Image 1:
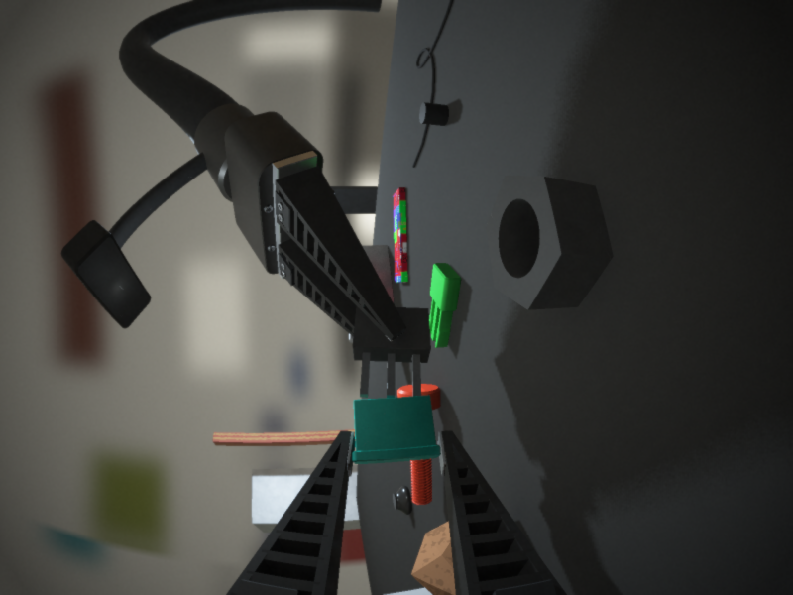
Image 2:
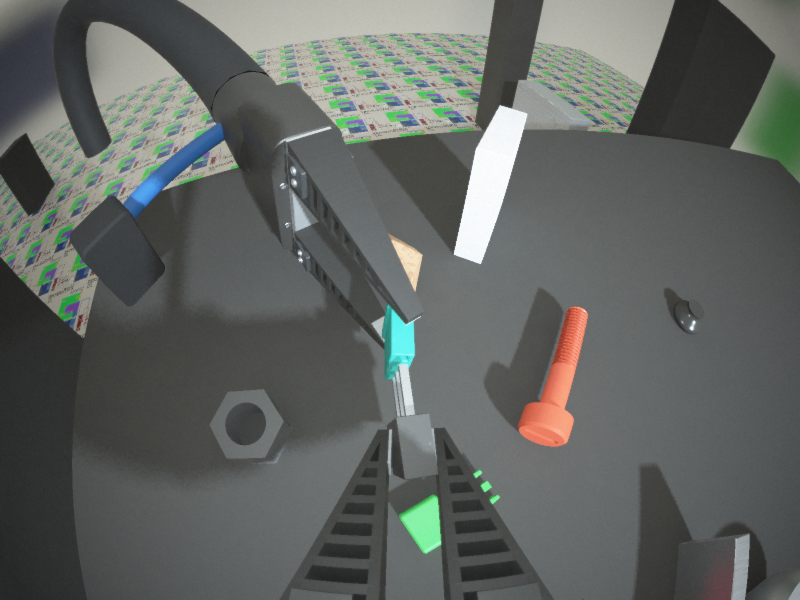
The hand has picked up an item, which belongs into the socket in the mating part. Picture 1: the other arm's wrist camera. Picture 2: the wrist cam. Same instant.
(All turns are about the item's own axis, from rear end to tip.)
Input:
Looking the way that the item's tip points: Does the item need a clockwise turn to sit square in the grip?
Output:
No
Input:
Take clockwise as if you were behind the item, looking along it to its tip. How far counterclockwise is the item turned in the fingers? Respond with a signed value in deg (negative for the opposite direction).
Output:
-10
